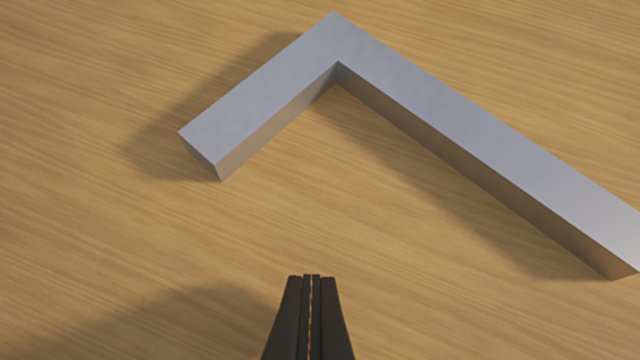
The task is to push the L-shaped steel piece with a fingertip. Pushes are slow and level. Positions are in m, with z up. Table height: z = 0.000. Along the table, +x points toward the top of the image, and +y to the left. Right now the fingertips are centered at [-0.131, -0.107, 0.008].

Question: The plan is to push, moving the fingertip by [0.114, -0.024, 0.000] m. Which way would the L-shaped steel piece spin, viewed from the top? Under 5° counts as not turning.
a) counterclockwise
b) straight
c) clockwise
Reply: c
